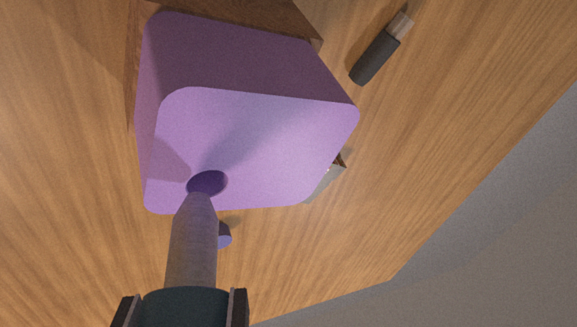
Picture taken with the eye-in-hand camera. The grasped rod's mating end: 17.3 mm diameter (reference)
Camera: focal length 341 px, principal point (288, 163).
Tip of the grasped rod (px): (198, 197)
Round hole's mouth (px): (208, 184)
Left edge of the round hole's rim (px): (186, 190)
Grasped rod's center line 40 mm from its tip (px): (188, 303)
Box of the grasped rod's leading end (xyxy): [186, 191, 209, 202]
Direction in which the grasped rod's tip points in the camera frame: [-0.07, -0.82, 0.56]
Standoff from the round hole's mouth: 7 mm
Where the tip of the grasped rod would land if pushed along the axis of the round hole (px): (194, 184)

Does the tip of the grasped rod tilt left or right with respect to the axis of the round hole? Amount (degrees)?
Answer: Right, 15.9°

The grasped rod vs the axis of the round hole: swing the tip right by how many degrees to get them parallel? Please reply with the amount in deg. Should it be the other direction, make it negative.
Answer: -15.9

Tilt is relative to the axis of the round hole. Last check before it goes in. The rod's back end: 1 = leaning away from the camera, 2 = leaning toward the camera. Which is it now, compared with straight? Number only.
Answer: 1

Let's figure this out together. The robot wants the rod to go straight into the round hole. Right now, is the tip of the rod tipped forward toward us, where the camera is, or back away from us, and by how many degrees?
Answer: Forward toward us, 5.9 degrees.

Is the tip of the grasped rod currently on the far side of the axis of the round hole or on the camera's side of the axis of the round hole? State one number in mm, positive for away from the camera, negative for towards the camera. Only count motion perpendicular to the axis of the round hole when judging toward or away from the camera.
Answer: -2

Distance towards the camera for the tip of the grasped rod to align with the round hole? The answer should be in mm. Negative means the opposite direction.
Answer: -2
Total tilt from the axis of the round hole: 17.0°
